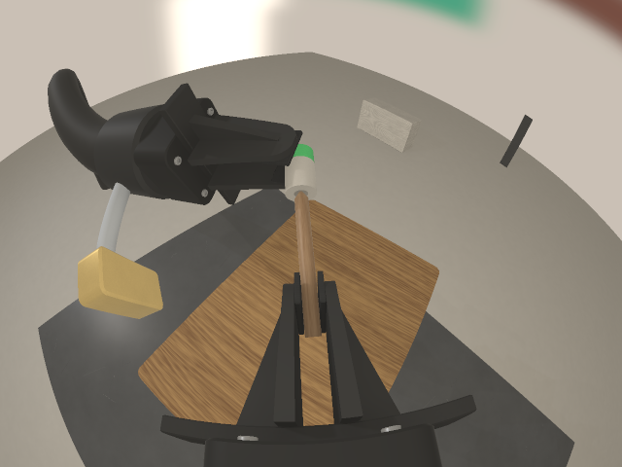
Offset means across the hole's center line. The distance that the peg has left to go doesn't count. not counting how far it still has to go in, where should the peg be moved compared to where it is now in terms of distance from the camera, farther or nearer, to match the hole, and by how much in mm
farther, 2.0 mm
